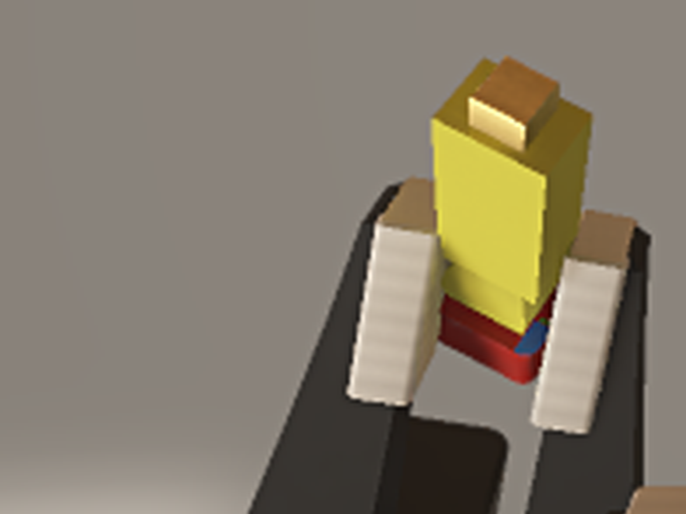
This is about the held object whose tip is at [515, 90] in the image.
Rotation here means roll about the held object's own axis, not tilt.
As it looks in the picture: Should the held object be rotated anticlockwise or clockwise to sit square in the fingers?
anticlockwise

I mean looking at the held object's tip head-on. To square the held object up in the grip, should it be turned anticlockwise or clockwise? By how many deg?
anticlockwise, 19°

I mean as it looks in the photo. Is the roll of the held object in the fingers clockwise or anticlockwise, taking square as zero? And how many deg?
clockwise, 19°

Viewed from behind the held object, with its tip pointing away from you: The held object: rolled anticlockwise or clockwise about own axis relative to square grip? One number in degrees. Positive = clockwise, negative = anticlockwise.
-19
